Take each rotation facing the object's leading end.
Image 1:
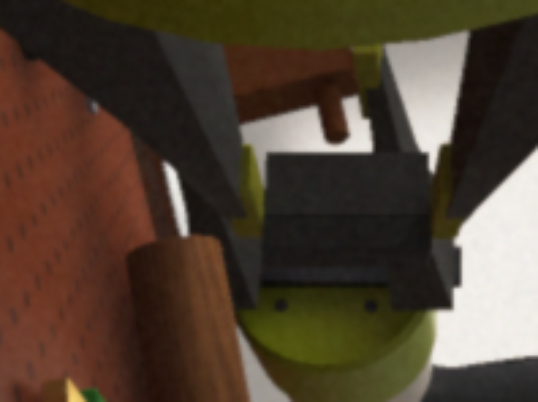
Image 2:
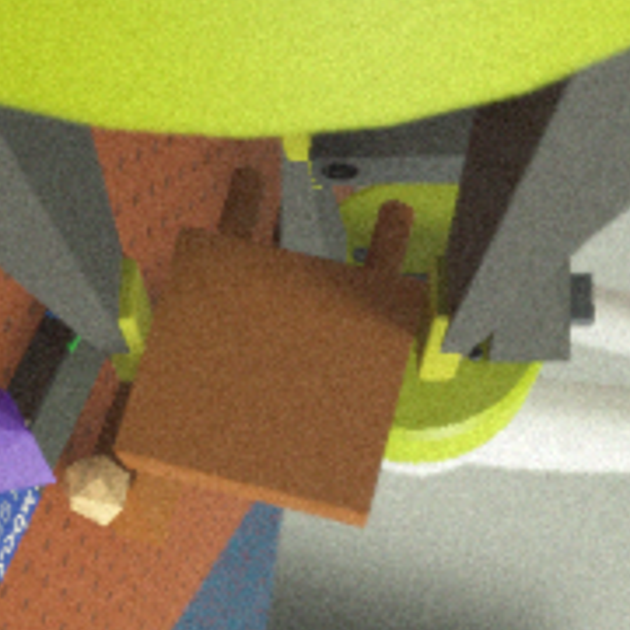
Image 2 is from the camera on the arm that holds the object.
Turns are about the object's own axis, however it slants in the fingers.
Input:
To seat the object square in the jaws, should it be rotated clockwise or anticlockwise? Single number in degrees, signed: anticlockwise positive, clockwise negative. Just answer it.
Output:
1

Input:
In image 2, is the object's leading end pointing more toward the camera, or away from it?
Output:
Away
